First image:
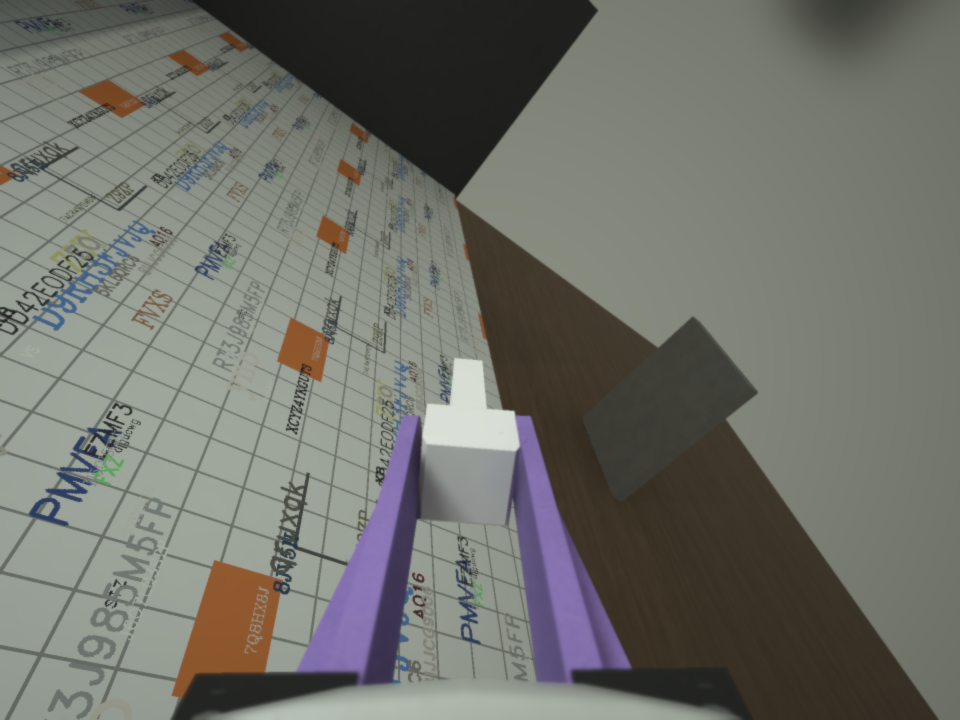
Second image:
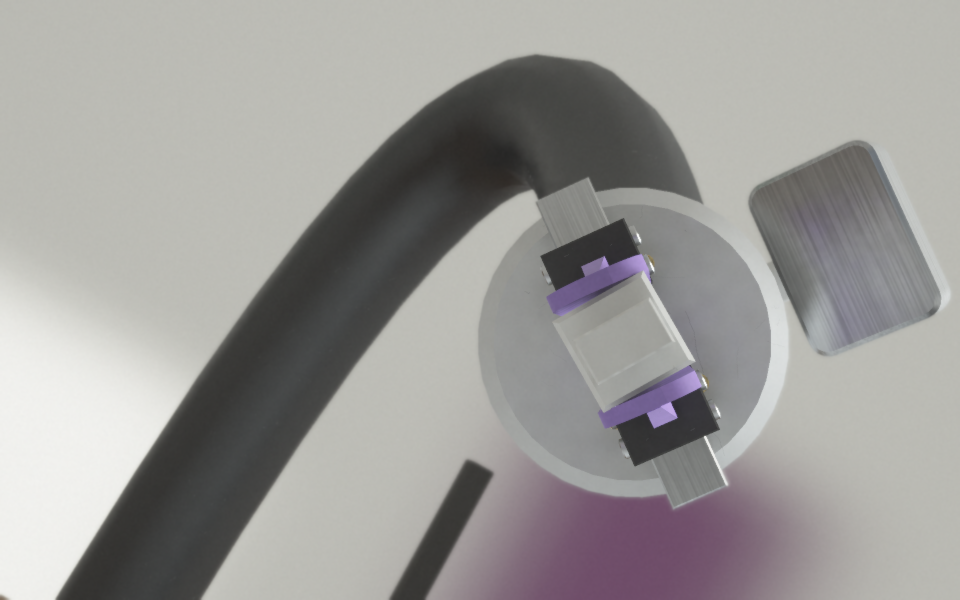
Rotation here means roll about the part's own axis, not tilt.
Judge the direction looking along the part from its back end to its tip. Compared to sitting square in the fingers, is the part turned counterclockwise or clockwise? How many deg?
Clockwise, 5.4°
